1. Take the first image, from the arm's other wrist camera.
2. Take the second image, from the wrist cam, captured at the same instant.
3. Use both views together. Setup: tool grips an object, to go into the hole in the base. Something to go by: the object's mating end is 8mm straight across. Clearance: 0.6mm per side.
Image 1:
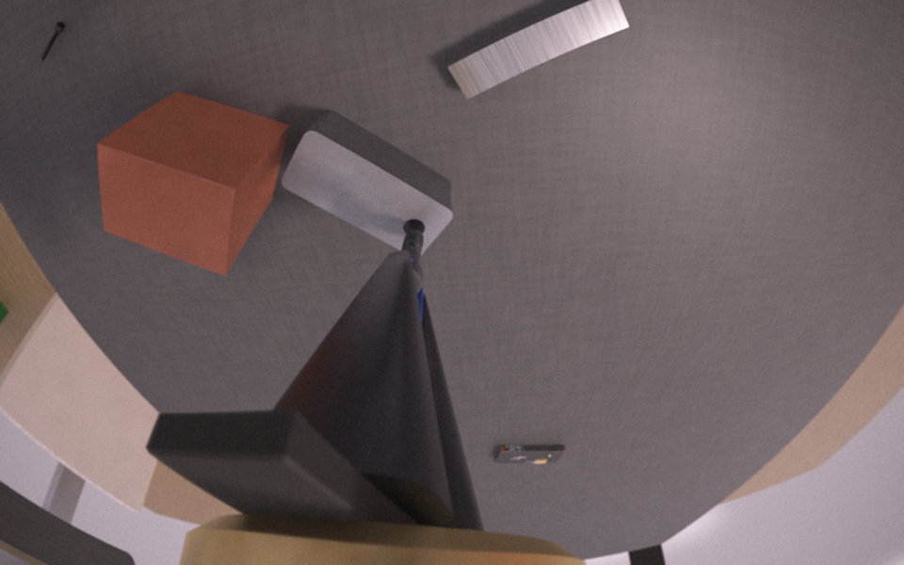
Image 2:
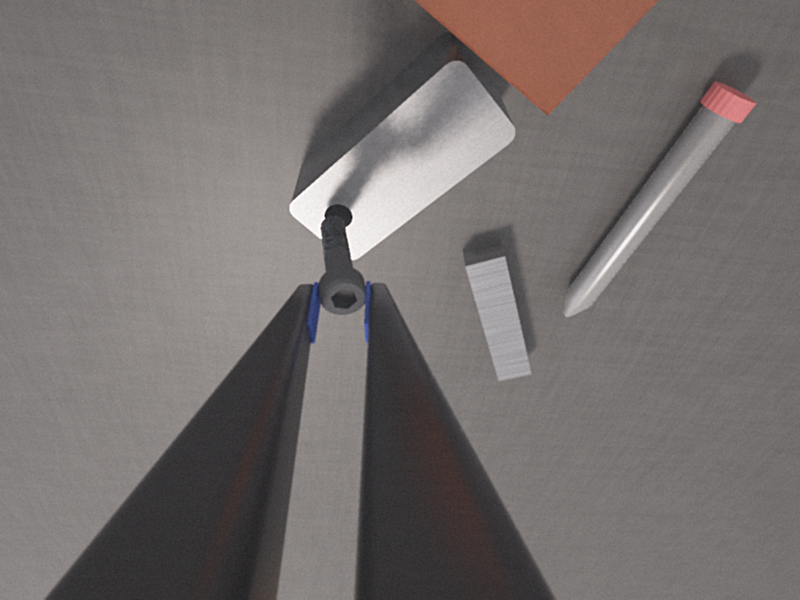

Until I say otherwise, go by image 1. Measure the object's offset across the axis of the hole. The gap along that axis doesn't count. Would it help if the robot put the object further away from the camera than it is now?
No

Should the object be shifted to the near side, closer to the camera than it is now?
Yes

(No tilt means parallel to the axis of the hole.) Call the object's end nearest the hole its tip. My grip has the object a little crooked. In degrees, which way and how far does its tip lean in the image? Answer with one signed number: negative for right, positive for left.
-4°

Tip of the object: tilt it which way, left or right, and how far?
4° to the left

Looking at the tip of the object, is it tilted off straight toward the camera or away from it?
Away

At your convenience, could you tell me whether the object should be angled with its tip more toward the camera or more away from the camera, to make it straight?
Toward
